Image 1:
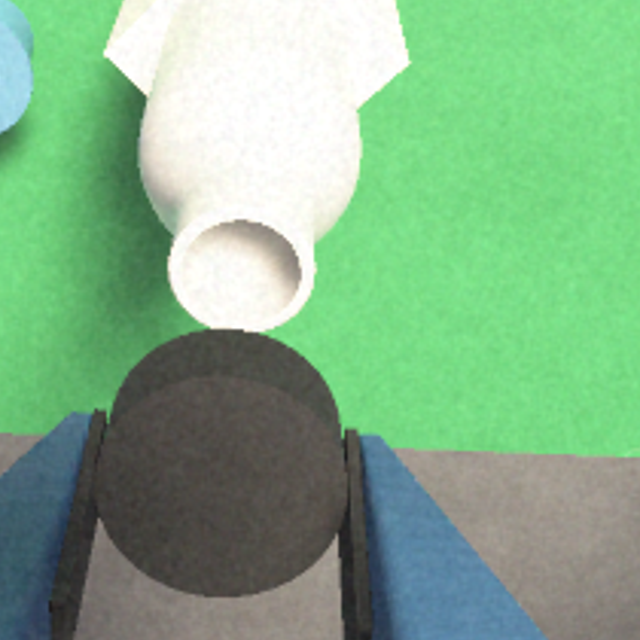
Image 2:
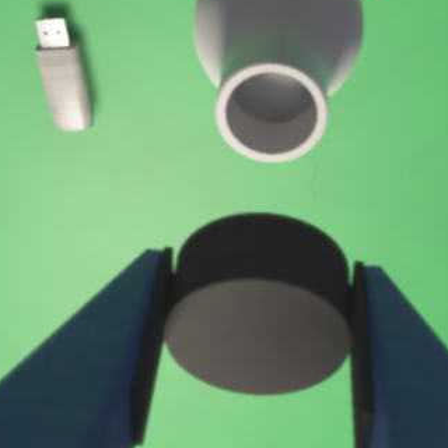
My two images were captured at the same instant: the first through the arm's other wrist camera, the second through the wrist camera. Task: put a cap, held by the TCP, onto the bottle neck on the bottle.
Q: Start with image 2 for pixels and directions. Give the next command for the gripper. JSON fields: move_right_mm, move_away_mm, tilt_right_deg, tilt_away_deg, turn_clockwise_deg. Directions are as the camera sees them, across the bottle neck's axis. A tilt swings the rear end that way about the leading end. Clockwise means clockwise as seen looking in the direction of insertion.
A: {"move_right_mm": -0.6, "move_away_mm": -3.8, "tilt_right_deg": 0, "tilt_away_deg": -10, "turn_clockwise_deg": 0}
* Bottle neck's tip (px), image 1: x=241, y=273
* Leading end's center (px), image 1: x=225, y=434
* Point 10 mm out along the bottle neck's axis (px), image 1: x=238, y=310
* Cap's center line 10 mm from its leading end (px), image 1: x=221, y=478
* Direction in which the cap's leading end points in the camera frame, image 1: [0.02, -0.40, 0.91]
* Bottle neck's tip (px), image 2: x=271, y=114
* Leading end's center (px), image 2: x=262, y=272
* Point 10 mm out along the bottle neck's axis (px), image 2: x=269, y=141
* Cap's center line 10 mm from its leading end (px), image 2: x=258, y=325
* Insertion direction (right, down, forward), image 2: [0.03, -0.56, 0.83]
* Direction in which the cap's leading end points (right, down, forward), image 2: [0.04, -0.70, 0.72]
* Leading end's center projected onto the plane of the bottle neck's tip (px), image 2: x=273, y=132
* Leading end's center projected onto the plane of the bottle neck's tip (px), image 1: x=239, y=250

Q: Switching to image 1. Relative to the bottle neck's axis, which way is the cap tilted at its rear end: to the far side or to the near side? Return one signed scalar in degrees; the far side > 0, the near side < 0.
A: -10.2

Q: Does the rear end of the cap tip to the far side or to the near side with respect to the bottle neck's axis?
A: Near side
